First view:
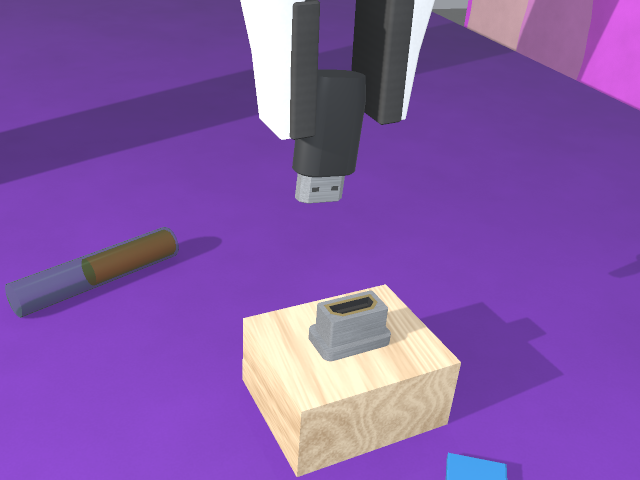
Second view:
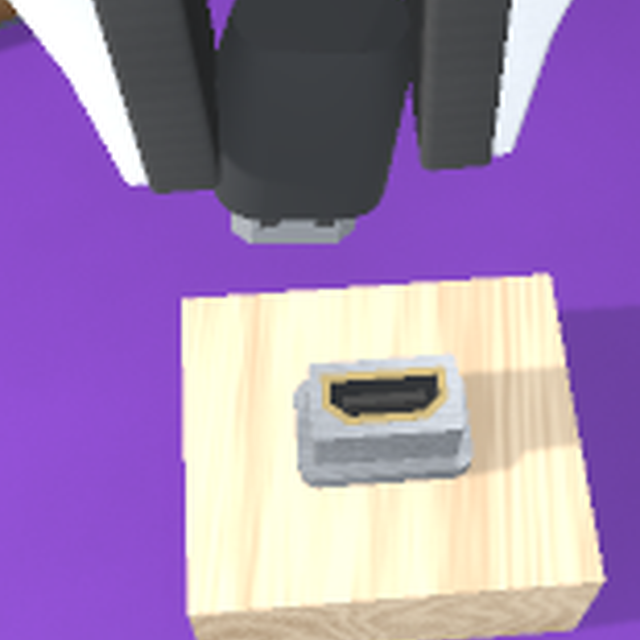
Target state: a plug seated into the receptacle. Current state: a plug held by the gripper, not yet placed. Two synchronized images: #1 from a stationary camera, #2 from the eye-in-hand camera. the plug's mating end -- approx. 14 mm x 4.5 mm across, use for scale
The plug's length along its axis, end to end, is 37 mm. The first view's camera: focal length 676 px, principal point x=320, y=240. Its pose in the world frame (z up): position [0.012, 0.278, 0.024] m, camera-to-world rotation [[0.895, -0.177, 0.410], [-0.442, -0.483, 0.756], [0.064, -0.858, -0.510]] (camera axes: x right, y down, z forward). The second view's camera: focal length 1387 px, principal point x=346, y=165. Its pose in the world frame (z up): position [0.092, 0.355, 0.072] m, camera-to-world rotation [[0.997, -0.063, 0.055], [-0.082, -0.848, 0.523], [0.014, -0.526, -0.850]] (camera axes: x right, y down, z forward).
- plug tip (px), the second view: x=293, y=227
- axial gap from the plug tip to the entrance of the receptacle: 36.9 mm
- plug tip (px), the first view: x=319, y=199
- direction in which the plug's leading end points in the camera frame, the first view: [-0.12, 0.90, 0.42]
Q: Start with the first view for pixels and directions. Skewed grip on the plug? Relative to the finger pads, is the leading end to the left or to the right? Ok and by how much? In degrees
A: 8 deg left
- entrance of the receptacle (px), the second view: x=385, y=396
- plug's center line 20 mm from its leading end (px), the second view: x=307, y=122
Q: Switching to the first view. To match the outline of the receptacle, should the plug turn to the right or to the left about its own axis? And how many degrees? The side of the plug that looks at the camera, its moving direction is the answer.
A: 0 deg
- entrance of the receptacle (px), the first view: x=352, y=305
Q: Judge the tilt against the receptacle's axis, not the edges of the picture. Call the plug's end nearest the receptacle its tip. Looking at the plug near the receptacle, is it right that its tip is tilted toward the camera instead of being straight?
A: Yes
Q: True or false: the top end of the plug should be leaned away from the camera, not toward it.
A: False
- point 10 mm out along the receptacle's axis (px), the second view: x=388, y=366
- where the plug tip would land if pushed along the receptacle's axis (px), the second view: x=298, y=359
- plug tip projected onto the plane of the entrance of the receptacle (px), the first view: x=312, y=302
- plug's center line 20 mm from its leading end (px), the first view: x=328, y=133
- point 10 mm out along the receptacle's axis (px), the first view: x=355, y=279
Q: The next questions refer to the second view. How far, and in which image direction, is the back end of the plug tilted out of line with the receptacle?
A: 5° to the right
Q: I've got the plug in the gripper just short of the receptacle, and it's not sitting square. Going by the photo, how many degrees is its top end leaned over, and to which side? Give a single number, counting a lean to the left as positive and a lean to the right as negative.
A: -5°
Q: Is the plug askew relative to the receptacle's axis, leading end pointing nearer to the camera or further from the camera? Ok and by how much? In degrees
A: 4 deg nearer
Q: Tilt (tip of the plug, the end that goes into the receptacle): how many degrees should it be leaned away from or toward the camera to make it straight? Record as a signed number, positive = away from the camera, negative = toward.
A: 4°
